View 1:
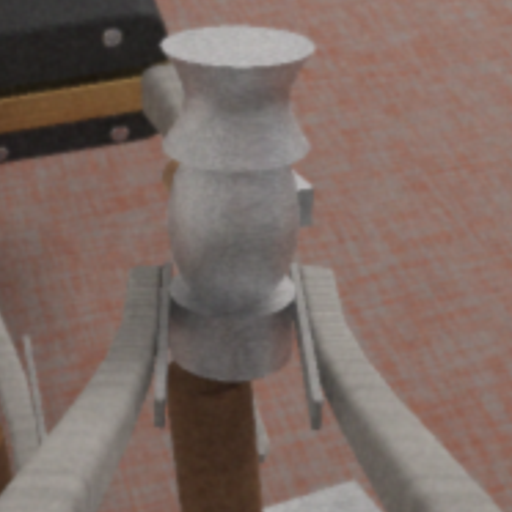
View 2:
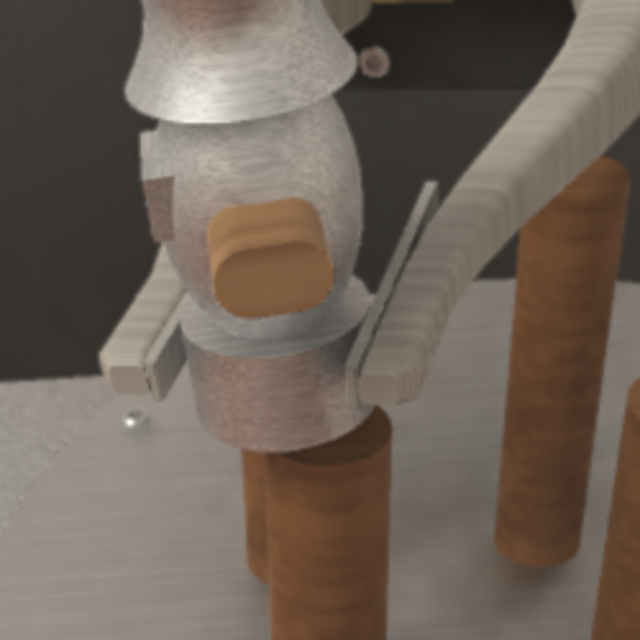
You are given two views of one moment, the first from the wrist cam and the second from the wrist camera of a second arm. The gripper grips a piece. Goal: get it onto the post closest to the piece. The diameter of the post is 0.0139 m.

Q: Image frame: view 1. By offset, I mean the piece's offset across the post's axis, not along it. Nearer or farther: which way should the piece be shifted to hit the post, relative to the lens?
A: Nearer
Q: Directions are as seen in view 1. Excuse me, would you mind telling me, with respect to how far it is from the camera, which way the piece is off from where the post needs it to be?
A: Too far from the camera
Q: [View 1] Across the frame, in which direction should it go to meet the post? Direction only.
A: left
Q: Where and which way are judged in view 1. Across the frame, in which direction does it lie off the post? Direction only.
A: right
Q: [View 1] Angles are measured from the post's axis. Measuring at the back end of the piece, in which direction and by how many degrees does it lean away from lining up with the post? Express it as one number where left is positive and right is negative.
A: -5.9°
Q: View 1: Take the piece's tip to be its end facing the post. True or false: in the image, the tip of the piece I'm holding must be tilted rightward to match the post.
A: True
